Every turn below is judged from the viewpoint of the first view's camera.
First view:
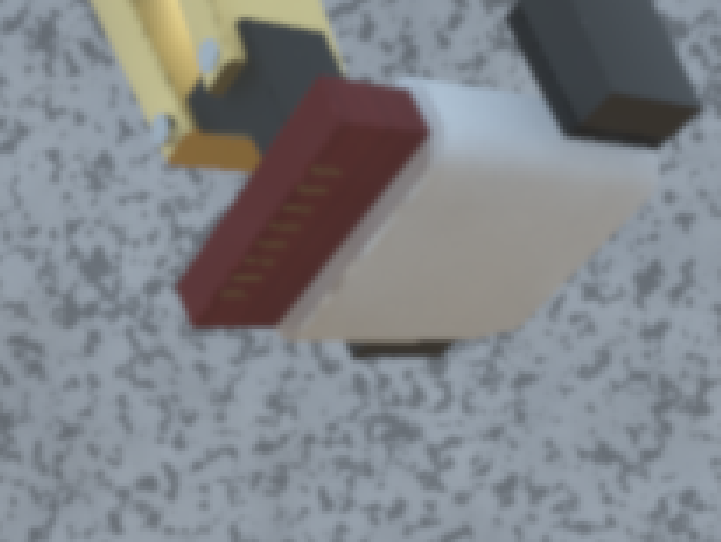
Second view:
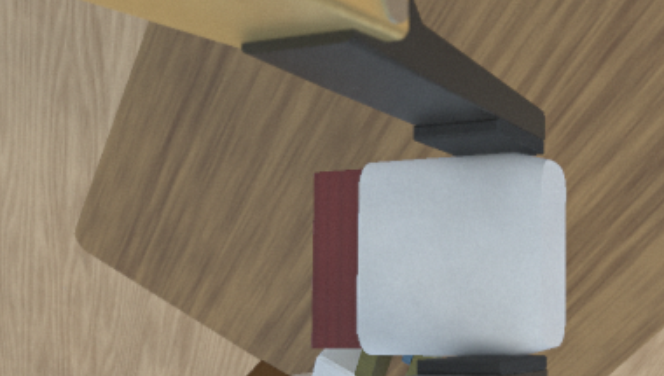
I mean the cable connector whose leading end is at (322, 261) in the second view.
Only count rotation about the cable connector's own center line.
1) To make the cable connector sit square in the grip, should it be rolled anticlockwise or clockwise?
Clockwise

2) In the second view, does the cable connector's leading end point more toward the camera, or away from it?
Away
